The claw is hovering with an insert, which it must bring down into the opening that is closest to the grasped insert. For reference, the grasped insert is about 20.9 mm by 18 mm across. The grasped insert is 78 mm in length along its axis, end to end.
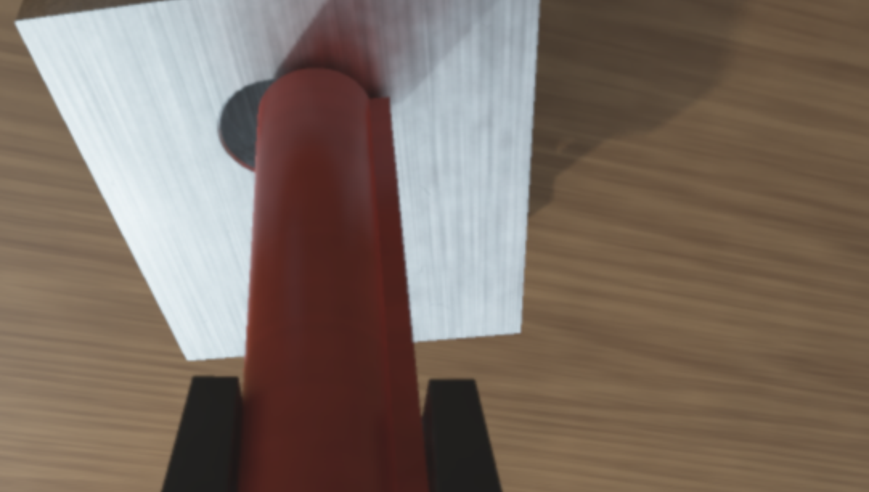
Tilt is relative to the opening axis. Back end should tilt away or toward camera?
away
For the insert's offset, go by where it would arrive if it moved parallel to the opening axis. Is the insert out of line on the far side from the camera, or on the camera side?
On the camera side, 4.6 mm.
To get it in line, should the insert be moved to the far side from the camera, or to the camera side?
To the far side from the camera, 4.6 mm.
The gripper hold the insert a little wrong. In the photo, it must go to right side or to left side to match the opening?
Left side
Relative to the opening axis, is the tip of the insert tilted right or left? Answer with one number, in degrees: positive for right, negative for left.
-1
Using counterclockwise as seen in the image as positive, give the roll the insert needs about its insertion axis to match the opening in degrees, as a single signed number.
2
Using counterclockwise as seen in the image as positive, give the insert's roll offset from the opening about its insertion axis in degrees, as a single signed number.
-2
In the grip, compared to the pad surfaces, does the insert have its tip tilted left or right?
Left
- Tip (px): x=315, y=113
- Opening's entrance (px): x=280, y=131
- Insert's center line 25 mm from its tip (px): x=316, y=226
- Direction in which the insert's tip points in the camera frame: [-0.02, -0.79, 0.62]
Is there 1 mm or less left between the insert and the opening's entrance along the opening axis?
Yes
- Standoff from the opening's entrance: 0.8 mm
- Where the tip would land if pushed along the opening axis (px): x=315, y=110
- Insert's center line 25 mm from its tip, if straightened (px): x=313, y=231
